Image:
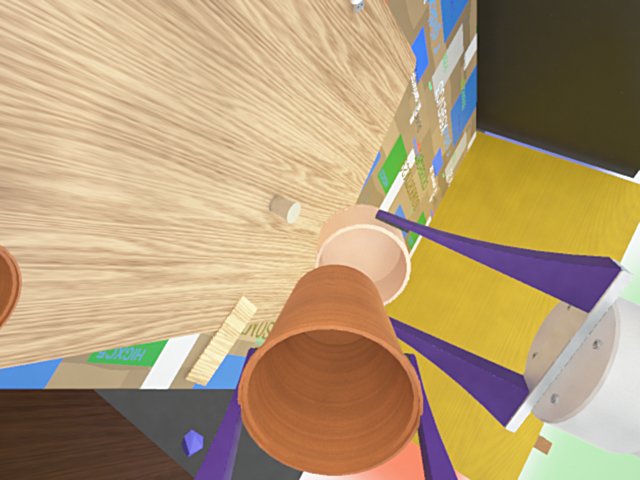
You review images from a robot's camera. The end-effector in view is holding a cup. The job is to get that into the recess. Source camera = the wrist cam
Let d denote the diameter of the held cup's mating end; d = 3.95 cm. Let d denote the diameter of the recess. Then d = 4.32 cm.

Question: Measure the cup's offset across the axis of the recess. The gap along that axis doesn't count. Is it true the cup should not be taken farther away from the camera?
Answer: Yes
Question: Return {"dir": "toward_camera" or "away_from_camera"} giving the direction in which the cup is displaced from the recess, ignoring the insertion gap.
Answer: {"dir": "away_from_camera"}
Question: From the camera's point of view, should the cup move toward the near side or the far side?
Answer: Toward the near side.
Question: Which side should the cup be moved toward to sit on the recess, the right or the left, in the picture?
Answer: right
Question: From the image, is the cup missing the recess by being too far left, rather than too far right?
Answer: Yes
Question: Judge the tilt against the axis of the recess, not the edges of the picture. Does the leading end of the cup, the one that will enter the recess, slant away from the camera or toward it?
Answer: away
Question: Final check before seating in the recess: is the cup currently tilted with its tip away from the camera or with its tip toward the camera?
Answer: It is tilted with its tip 2.0° away from the camera.
